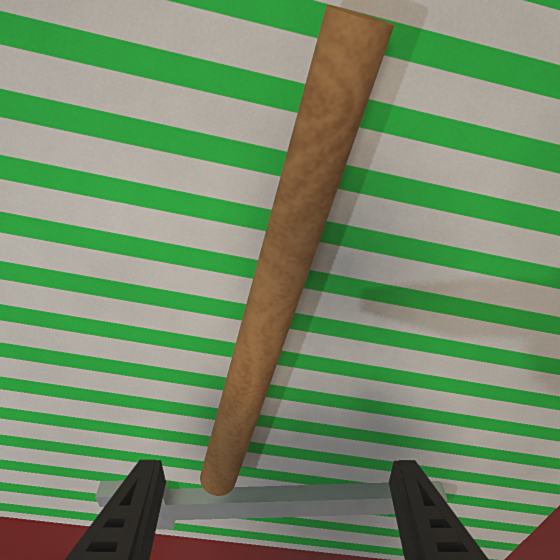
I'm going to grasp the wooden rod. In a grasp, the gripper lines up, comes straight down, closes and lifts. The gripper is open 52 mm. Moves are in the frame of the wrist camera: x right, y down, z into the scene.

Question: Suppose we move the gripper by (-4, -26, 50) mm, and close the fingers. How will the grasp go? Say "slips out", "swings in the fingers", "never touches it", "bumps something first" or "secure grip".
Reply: slips out

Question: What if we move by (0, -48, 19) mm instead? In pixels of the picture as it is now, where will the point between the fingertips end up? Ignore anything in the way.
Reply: (277, 264)

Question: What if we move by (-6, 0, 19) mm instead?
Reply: (255, 442)

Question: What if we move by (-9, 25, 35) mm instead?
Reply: (247, 504)

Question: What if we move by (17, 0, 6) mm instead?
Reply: (347, 460)
